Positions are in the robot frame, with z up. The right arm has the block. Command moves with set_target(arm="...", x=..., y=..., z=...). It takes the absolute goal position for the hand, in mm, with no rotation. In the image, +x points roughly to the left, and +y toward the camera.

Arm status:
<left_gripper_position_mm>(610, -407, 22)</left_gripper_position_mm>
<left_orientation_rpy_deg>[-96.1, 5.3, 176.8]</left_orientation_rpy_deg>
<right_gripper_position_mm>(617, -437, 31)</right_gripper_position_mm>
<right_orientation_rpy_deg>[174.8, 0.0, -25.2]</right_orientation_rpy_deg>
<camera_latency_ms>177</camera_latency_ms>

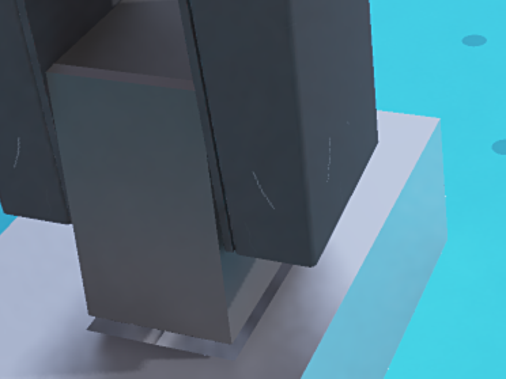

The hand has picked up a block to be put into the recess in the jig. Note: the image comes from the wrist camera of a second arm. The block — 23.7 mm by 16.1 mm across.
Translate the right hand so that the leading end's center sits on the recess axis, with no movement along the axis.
set_target(arm="right", x=617, y=-437, z=31)
